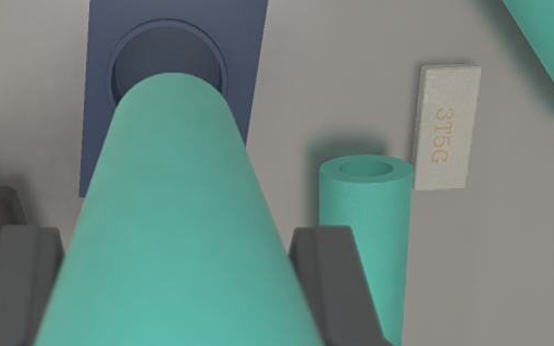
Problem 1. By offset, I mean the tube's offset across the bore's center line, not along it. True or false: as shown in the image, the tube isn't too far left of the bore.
True
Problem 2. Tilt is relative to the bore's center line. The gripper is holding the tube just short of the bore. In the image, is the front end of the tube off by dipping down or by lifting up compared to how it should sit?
down
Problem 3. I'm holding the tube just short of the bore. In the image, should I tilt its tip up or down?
Up
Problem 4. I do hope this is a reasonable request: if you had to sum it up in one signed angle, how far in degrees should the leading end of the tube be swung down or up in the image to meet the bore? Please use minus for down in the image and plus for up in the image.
+2°
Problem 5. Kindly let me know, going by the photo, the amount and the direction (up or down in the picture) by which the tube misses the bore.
Down, 6 mm
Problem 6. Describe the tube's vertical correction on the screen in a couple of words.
Move it up
